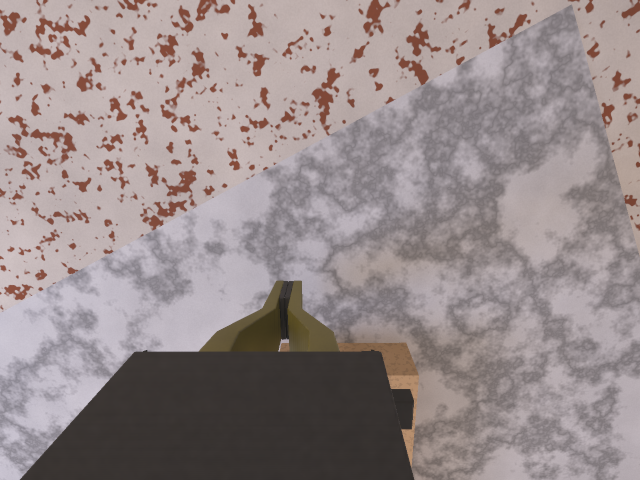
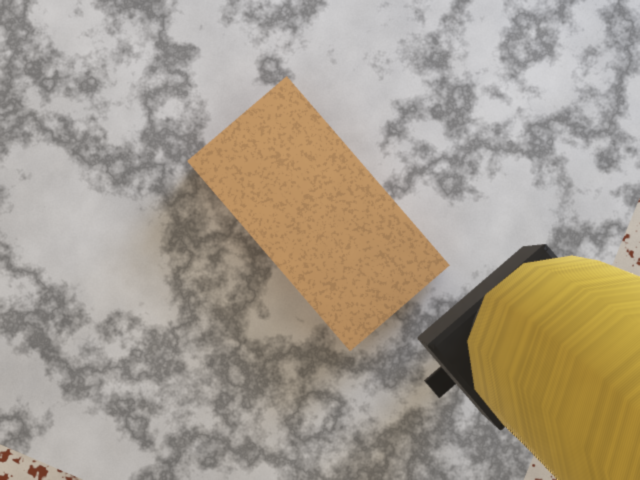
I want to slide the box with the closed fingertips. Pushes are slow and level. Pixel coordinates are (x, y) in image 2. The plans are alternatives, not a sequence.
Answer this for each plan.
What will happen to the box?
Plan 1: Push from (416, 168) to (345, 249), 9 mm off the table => It slides, and turns clockwise by about 25° (seen from above).
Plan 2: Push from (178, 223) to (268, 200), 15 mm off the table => It slides, and turns clockwise by about 10° (seen from above).
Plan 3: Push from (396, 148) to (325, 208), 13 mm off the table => It slides along with almost no turn.
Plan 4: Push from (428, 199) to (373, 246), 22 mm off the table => It slides, and turns clockwise by about 20° (seen from above).
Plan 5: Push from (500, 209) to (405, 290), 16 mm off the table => It slides, and turns clockwise by about 20° (seen from above).
